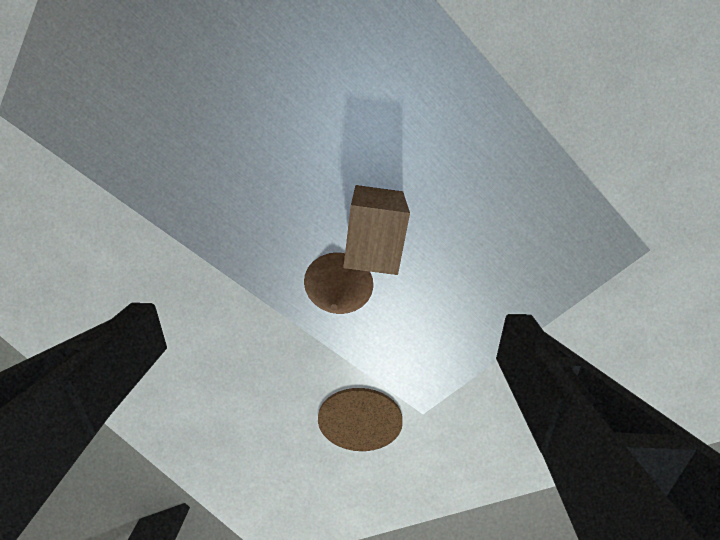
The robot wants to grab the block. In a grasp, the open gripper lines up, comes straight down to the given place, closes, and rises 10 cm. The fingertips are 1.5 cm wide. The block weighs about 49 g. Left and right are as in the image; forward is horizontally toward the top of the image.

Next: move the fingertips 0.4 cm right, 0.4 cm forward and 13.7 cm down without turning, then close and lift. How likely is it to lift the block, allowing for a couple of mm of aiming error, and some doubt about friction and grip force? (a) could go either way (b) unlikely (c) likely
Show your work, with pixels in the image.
Open fingertips: (279, 203) and (439, 206)
Their height above the table: 2.7 cm
Way in: clear.
The fingers overlap it by 2.9 cm from their tips.
Width at the pads: 3.5 cm
Once gripped, the pads press on it head-on.
Weight: about 49 g
Center of mass: (375, 227), 1.7 cm horizontally from the middle of where it's gripped
The pads can hold that.
Answer: c

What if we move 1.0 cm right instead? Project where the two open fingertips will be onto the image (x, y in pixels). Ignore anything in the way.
(191, 327) and (531, 338)

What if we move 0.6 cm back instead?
(166, 340) and (497, 351)

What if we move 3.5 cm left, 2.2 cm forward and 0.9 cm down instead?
(53, 250) and (390, 259)

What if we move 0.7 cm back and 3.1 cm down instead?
(208, 296) and (471, 303)

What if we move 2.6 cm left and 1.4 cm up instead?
(46, 352) and (420, 365)

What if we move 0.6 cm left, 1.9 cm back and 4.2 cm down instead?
(210, 306) and (448, 313)

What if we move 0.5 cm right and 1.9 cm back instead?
(191, 372) and (506, 384)
